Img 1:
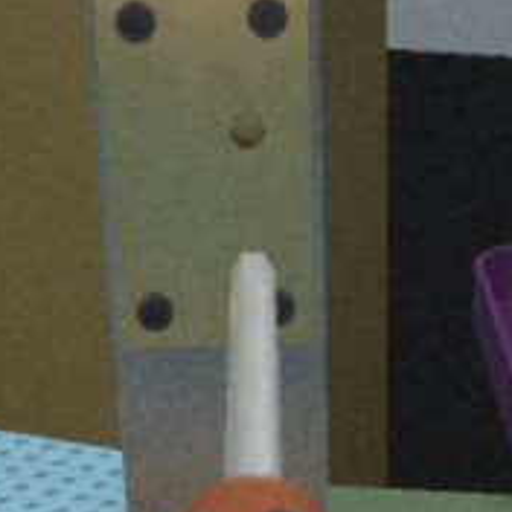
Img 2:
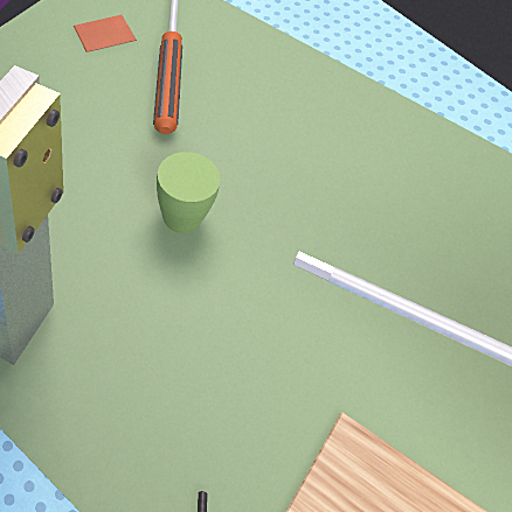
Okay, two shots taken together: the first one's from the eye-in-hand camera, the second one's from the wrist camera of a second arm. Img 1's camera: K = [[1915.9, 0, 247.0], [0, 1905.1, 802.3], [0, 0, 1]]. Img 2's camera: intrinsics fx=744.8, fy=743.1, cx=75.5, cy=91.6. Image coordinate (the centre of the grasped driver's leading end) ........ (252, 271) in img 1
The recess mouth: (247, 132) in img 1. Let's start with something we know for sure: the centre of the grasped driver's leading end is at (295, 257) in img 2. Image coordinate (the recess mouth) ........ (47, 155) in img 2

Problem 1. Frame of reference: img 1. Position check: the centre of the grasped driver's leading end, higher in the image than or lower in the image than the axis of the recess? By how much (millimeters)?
higher, 4 mm

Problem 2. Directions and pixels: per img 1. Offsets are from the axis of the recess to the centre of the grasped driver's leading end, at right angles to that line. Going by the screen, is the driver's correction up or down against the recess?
The correction is down on the screen.

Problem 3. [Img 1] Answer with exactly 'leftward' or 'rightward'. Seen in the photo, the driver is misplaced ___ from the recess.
rightward

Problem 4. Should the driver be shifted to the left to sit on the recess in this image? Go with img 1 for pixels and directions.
Yes

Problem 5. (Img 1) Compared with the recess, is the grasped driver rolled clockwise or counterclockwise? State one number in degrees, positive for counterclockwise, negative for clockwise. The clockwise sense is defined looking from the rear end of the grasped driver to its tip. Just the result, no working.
-2

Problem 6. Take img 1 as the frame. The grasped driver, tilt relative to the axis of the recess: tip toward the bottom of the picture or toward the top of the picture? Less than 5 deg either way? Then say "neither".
neither
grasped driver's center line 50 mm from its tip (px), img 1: (253, 456)
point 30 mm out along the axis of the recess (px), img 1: (247, 189)
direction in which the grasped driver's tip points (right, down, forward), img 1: [0.00, -0.54, 0.84]
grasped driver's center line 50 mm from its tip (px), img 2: (489, 346)
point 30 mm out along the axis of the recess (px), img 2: (132, 195)
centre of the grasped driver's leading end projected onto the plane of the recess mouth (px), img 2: (48, 144)
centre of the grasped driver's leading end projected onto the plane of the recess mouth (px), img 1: (252, 99)
